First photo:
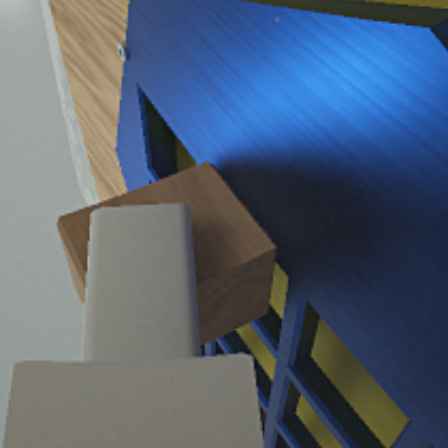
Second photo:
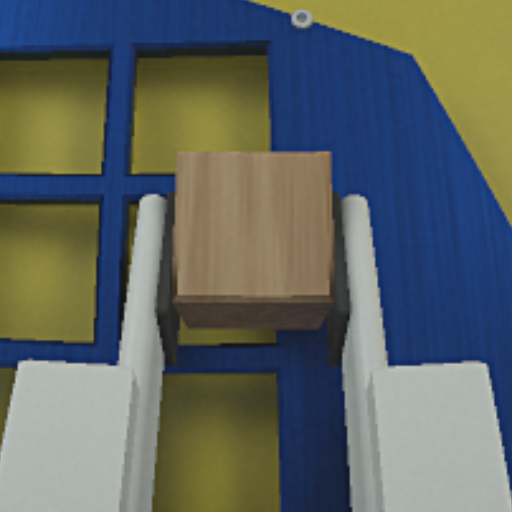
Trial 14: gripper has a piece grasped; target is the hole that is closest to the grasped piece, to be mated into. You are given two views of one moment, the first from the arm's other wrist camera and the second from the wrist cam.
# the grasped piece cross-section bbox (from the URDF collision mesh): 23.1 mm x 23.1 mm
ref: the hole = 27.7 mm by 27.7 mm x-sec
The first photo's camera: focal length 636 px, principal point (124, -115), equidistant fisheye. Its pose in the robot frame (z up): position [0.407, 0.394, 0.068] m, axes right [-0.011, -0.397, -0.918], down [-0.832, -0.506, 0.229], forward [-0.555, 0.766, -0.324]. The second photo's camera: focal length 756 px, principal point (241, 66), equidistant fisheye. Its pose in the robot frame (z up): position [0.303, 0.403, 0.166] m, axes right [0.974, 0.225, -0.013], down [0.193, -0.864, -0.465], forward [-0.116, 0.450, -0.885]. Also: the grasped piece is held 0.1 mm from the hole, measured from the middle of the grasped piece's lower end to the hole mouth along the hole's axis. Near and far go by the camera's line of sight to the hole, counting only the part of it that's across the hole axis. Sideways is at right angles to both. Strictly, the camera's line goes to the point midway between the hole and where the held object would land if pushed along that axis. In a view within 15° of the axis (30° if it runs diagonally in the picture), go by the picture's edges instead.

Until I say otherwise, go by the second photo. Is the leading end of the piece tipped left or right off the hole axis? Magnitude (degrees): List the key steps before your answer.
Leading end at (253, 268)
30 mm back along its center line: (253, 224)
If it were straight, that would be at (253, 224)
The difference has a component of 0.0 px left
At about 6.9 px/mm, that's 0.0 / 6.9 = 0.0 mm
Its rear end leans asin(0.0 / 30) = 0° that way
Answer: 0 degrees
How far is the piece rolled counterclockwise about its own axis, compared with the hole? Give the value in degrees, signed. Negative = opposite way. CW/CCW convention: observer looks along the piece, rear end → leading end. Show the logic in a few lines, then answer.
Across its leading end, its midline runs from (194, 267) to (311, 268)
Matched to the hole, that would run from (194, 269) to (311, 266)
So it's rolled about 1° clockwise
Answer: -1
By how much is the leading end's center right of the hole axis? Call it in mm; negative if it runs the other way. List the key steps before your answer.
Leading end at (253, 268), hole at (199, 269)
Gap along the axis ≈ 0.1 mm
Pushed straight in, it lands at (253, 268)
Its miss has a component of 54.4 px right
Scale that way ≈ 5.48 px/mm
Offset = 54.4 / 5.48 = 9.9 mm
Answer: 9.9
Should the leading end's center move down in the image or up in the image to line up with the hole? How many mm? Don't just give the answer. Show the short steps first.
Leading end at (253, 268), hole at (199, 269)
Gap along the axis ≈ 0.1 mm
Pushed straight in, it lands at (253, 268)
Its miss has a component of 0.6 px up in the image
Scale that way ≈ 5.26 px/mm
Offset = 0.6 / 5.26 = 0.1 mm
Answer: down, 0.1 mm
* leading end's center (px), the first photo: (242, 237)
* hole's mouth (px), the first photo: (242, 266)
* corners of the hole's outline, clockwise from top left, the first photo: (207, 178), (285, 276), (275, 348), (209, 257)
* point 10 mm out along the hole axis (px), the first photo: (196, 287)
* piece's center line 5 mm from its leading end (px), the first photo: (218, 248)
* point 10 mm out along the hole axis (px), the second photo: (195, 256)
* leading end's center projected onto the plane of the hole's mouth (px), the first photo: (243, 237)
